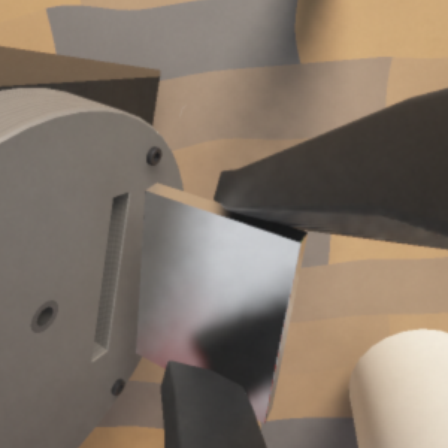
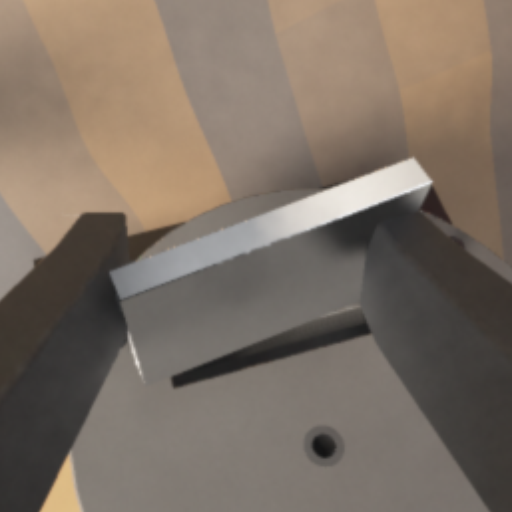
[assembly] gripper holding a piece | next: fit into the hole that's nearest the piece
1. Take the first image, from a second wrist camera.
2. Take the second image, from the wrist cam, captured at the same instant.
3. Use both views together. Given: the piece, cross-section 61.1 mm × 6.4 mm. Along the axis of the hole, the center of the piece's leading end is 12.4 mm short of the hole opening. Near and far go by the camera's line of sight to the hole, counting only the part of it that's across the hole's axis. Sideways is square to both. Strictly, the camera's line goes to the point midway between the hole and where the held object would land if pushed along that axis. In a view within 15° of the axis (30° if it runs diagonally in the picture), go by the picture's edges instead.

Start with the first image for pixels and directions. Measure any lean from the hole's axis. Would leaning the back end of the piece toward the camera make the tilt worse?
No
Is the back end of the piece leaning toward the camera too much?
No
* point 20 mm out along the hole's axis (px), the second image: (299, 314)
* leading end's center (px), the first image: (145, 272)
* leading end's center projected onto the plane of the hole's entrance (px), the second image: (251, 344)
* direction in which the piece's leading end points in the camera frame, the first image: [-0.84, -0.24, 0.49]
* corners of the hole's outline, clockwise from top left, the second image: (166, 359), (389, 298), (401, 324), (174, 387)
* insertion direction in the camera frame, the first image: [-0.78, -0.29, 0.55]
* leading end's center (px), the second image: (257, 328)
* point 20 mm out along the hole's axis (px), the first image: (157, 309)
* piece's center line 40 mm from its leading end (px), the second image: (270, 242)
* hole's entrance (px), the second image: (284, 341)
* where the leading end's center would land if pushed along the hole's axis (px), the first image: (116, 256)
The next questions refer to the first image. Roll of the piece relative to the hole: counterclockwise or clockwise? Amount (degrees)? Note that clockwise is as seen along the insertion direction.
counterclockwise, 6°
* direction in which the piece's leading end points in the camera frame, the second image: [0.07, 0.45, 0.89]
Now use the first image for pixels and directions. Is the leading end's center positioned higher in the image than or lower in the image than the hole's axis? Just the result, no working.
higher
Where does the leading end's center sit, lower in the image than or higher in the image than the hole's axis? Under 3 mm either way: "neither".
higher
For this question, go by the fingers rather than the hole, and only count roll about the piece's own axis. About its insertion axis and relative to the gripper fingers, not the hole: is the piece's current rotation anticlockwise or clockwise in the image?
anticlockwise
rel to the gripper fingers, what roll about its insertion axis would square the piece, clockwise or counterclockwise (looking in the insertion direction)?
clockwise
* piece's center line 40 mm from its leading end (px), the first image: (265, 325)
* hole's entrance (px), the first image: (110, 280)
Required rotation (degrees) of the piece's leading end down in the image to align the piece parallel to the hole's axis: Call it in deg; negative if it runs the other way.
-5
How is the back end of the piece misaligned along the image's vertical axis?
Tilted up
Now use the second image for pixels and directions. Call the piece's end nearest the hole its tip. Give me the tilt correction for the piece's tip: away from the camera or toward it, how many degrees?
Away from the camera, 2°
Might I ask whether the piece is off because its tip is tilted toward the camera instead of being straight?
Yes
